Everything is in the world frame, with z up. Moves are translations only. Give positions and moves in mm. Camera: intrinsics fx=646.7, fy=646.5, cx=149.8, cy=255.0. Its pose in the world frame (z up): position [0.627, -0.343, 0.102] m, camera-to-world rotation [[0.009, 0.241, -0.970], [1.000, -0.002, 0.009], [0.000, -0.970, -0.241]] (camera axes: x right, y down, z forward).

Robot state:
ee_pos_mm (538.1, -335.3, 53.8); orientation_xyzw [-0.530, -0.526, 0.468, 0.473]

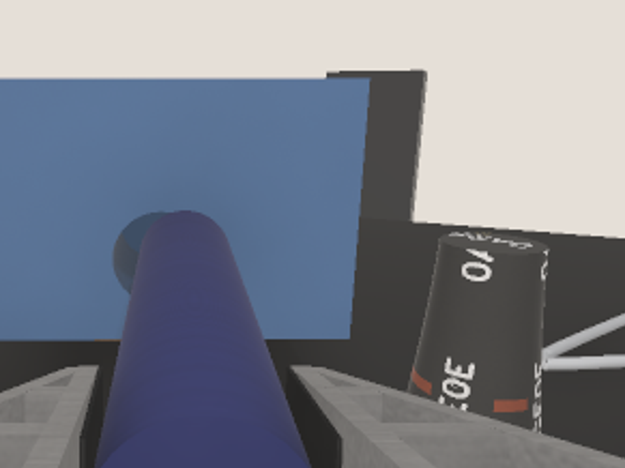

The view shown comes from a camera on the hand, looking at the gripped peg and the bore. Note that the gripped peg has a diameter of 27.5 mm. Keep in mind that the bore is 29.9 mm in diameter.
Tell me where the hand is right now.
(538.1, -335.3, 53.8)
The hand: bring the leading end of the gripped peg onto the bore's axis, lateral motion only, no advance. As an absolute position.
(538.1, -342.6, 52.0)
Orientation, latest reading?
[-0.530, -0.526, 0.468, 0.473]
